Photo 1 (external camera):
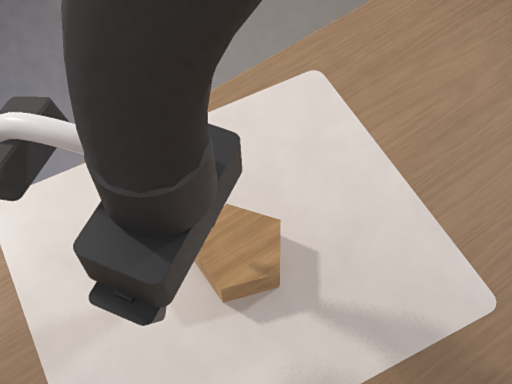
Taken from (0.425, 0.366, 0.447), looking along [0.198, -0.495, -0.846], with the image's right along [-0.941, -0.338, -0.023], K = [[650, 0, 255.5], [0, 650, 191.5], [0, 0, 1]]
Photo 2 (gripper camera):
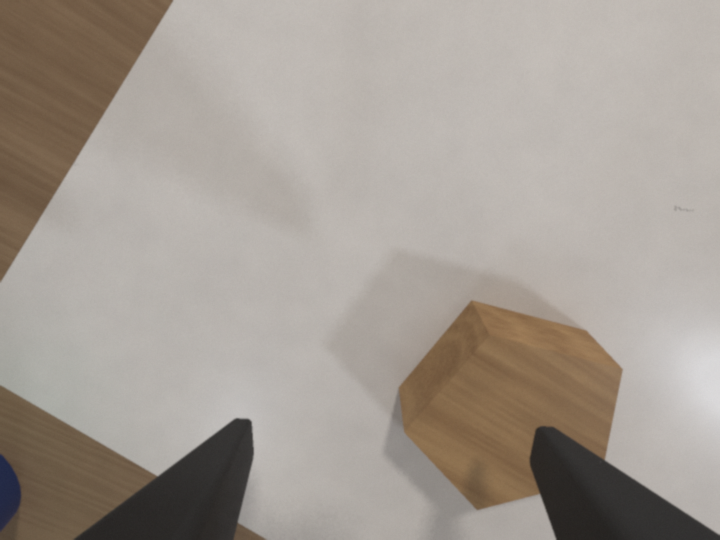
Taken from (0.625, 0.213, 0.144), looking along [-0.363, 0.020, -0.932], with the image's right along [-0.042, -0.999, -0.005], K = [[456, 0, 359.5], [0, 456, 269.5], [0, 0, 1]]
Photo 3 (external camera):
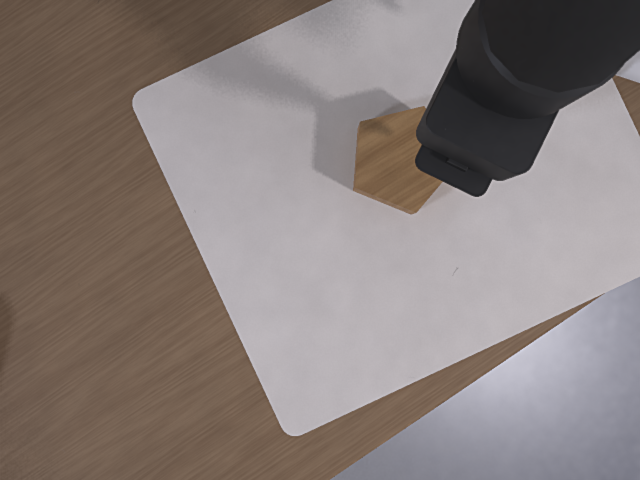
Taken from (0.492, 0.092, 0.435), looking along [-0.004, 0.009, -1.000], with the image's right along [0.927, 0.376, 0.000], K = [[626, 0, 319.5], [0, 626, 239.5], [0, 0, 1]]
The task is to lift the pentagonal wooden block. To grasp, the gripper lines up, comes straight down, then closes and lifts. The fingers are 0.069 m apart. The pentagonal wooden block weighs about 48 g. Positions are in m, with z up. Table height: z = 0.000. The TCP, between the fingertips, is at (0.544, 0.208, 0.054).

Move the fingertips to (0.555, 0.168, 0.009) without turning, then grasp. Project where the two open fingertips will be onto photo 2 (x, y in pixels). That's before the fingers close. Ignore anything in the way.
(401, 309) and (611, 315)

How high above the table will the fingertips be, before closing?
0.009 m

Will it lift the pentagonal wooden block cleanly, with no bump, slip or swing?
No.
